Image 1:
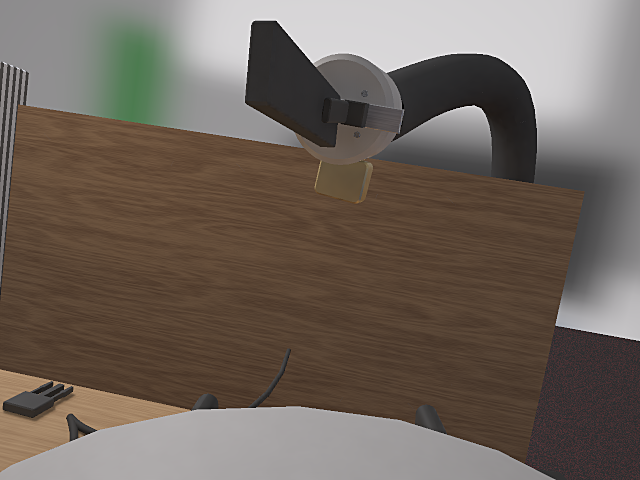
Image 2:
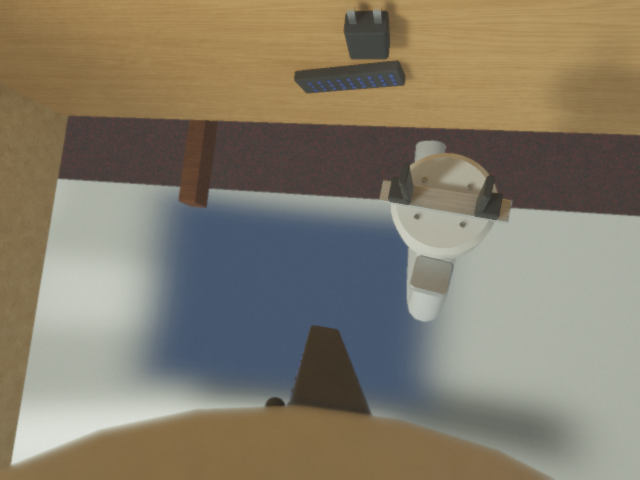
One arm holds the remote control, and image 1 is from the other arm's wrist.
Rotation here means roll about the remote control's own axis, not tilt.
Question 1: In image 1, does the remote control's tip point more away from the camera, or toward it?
toward

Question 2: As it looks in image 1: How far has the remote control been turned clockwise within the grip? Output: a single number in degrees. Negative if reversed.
-7

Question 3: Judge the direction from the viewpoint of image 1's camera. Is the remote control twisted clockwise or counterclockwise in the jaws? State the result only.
counterclockwise
